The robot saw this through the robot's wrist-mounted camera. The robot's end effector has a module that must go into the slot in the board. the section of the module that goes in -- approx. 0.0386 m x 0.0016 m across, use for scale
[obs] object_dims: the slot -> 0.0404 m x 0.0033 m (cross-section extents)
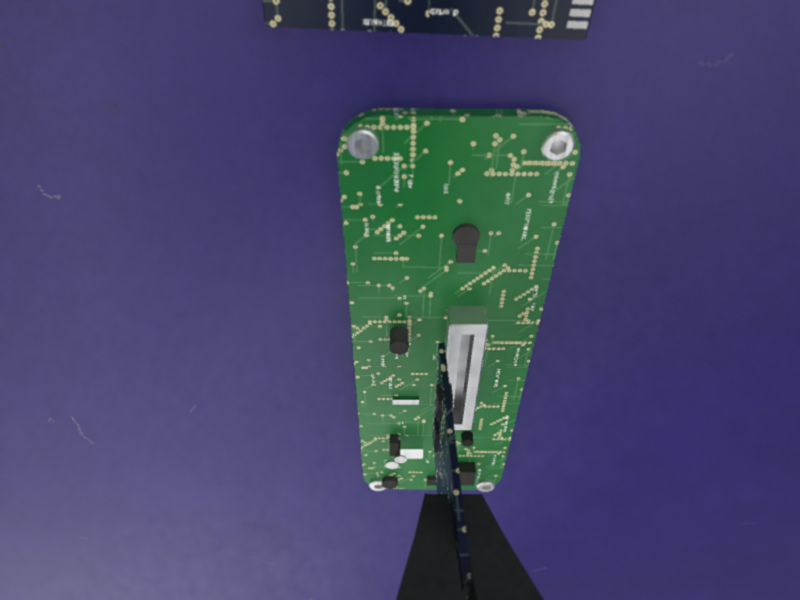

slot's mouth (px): (461, 383)
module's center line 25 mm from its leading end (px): (445, 472)
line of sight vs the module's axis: 53.1°
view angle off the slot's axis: 52.4°
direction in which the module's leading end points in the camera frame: [-0.03, -0.70, 0.72]
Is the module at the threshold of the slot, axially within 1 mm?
no
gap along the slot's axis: 3.8 mm
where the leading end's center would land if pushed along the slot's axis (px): (437, 378)
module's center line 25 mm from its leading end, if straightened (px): (441, 472)
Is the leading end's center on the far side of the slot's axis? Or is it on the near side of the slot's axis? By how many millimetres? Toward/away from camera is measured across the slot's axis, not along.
near side, 2.8 mm
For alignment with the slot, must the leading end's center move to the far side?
yes
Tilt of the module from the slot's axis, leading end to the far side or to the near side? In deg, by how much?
near side, 0.3°
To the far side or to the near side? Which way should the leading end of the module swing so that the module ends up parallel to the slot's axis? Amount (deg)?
far side, 0.3°
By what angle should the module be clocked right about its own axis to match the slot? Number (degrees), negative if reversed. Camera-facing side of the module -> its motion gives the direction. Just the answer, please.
0.0
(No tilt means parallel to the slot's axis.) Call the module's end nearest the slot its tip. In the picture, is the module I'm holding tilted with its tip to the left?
Yes
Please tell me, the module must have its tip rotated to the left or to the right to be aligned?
To the right.
